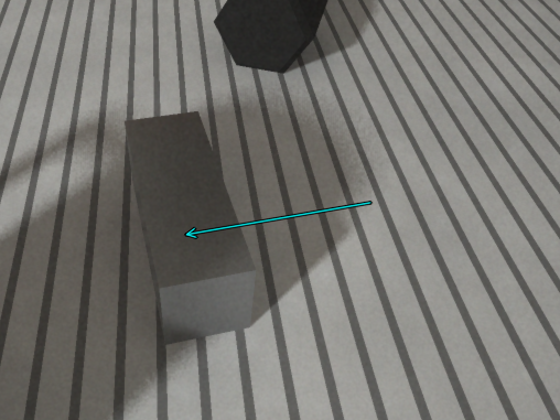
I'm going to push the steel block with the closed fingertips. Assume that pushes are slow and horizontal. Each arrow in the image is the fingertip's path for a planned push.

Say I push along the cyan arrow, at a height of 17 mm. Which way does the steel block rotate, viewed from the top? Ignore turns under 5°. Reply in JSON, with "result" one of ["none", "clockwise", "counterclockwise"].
{"result": "clockwise"}
